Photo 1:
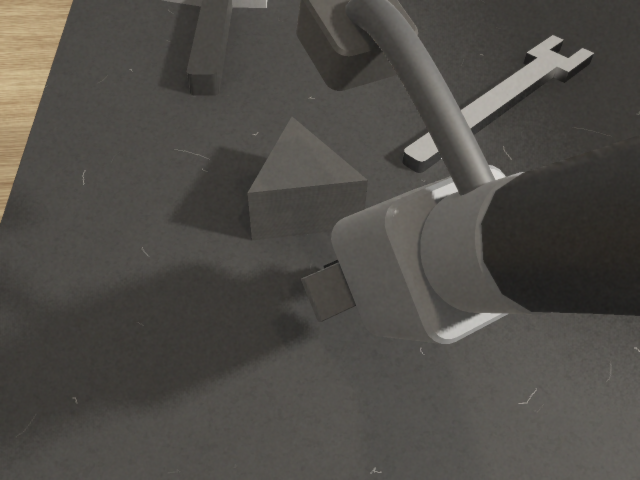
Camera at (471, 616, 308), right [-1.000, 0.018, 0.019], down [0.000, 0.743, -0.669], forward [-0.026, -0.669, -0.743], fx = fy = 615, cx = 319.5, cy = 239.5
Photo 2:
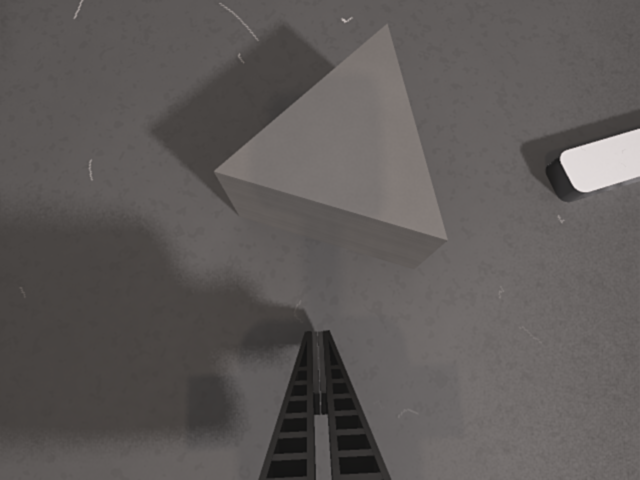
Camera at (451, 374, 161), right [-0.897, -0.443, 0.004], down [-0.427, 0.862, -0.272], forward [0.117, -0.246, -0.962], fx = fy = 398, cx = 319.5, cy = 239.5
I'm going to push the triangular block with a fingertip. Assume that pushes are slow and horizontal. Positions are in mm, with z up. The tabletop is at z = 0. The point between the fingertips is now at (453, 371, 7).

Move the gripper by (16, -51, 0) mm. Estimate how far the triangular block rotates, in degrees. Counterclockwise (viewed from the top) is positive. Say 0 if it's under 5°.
0
